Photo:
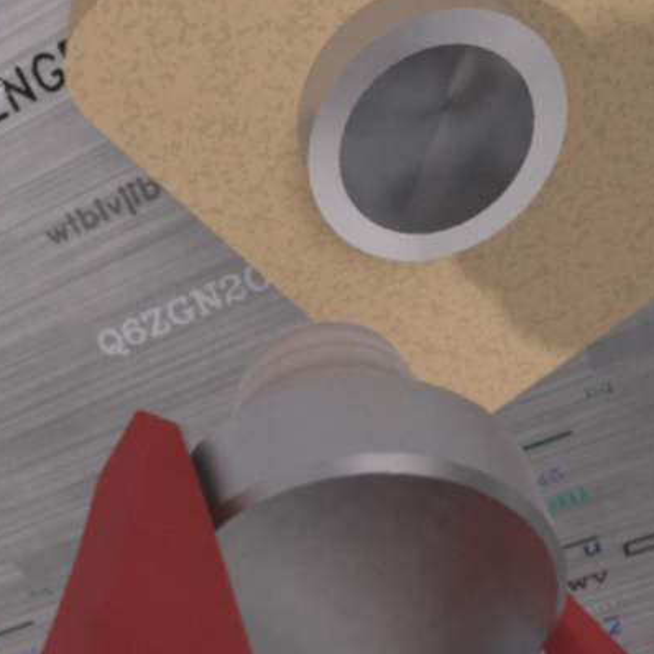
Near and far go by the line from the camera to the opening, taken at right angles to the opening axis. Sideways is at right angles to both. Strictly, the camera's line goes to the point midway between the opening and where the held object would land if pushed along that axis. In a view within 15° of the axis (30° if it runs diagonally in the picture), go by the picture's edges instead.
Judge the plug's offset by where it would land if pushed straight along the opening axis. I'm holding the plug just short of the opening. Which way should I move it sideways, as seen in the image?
Right.

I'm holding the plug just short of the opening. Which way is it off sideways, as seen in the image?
Left.

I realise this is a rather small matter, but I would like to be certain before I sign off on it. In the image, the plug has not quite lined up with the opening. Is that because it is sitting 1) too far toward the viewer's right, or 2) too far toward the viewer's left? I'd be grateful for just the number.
2

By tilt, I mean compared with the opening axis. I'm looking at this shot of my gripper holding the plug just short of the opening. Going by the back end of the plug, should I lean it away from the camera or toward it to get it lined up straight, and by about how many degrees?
Away from the camera, 3°

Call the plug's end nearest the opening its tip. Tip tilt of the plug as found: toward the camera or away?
As found, the tip is tilted 3° away from the camera.

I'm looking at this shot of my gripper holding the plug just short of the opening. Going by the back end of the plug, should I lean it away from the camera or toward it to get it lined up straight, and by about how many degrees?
Away from the camera, 3°

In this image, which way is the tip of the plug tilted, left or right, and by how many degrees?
Right, 2 degrees

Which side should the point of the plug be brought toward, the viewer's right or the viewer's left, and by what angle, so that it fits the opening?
The viewer's left, 2°

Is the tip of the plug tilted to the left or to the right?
The tip is tilted to the right.
